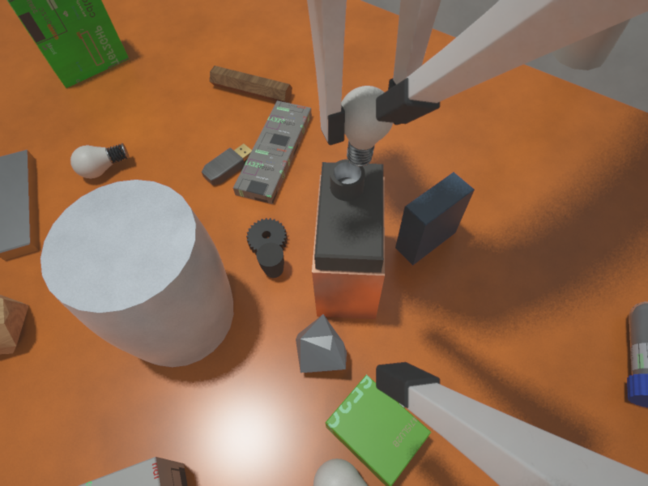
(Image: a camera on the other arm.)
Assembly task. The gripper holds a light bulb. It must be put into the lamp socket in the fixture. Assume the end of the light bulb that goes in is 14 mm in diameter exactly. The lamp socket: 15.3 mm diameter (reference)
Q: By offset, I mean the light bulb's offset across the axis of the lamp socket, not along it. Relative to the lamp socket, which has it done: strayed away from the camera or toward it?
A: away
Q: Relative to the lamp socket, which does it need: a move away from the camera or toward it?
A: toward
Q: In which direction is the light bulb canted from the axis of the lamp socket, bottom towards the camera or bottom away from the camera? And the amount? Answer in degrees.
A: 0°
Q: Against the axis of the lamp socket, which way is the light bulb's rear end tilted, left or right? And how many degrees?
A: Right, 4°
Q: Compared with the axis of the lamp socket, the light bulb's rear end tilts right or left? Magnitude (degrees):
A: Right, 4°
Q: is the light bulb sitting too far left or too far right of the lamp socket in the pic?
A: too far right
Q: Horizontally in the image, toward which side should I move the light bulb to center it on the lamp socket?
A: The left.
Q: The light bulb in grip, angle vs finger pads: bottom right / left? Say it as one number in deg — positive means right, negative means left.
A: -4
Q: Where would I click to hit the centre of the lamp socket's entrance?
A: (347, 172)
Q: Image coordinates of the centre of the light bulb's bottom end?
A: (359, 157)
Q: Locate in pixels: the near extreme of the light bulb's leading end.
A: (358, 166)
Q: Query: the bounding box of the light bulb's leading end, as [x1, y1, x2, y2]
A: [346, 147, 371, 166]
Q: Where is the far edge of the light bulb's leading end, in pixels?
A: (359, 147)
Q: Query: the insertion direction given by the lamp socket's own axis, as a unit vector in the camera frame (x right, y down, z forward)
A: [0.03, 0.50, 0.87]
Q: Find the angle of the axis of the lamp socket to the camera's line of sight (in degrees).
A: 39°
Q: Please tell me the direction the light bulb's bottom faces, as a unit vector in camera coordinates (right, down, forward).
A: [-0.04, 0.49, 0.87]
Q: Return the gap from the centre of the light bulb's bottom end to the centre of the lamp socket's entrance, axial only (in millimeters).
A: 10 mm
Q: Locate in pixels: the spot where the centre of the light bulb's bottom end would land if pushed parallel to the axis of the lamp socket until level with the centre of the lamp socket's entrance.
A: (358, 168)
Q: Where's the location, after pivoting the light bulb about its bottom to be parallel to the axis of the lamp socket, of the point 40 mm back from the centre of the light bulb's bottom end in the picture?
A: (362, 99)
